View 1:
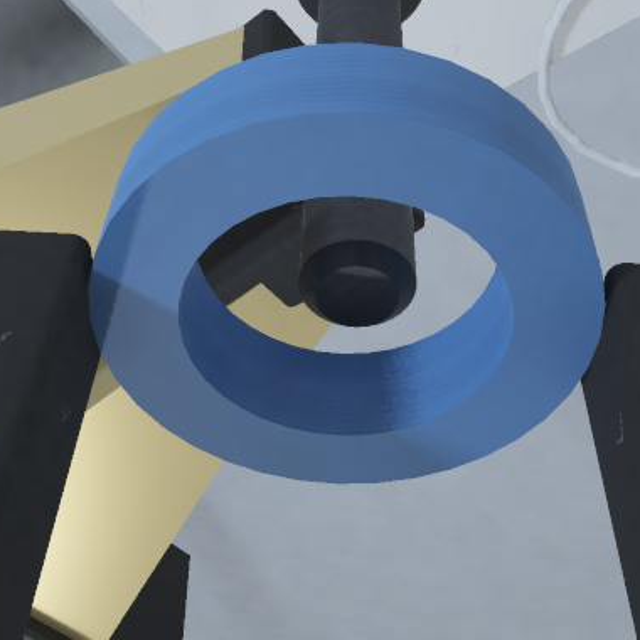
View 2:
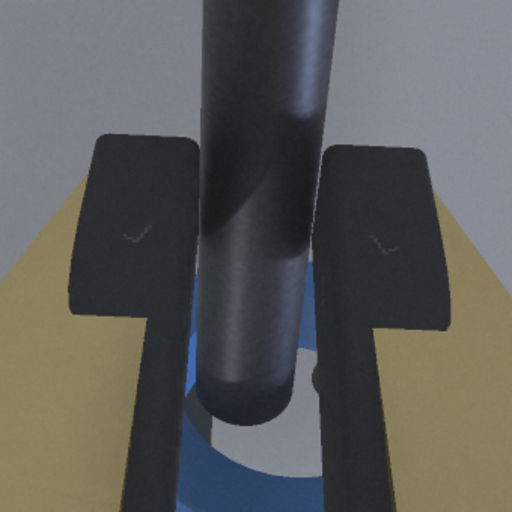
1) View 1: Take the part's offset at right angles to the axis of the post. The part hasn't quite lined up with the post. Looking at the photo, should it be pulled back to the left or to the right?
It should be pulled back to the right.

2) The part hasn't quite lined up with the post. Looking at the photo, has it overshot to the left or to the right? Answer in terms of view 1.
It has overshot to the left.

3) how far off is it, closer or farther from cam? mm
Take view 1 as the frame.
closer, 4.9 mm

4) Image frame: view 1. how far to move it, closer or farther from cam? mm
farther, 4.9 mm
